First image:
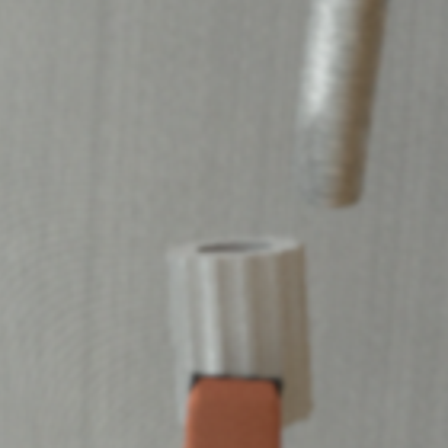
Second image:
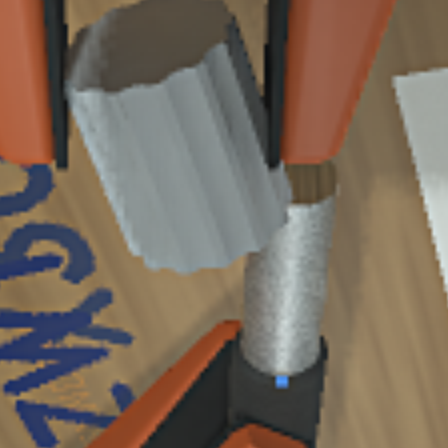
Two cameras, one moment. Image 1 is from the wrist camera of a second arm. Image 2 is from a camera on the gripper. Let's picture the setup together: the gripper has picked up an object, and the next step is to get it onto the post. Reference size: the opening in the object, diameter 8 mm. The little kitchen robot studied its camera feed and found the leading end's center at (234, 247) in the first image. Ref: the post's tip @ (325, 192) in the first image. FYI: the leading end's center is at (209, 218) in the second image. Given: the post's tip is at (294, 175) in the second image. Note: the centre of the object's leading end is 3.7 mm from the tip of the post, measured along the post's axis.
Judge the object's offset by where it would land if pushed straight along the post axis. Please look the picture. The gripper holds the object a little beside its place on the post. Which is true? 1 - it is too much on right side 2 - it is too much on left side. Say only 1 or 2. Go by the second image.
2

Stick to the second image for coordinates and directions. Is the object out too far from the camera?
No

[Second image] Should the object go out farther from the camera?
Yes

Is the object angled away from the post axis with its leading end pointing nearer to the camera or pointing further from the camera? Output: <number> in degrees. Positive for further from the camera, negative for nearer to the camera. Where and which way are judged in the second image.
-8

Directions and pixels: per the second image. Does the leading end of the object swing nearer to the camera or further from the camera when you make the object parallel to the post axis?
Further
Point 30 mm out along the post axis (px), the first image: (295, 429)
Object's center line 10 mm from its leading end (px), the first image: (241, 343)
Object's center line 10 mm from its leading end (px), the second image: (173, 120)
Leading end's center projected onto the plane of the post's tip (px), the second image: (209, 249)
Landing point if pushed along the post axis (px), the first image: (238, 213)

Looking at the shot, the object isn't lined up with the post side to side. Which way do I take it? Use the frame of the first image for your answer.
Right

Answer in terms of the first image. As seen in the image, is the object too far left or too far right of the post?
Too far left
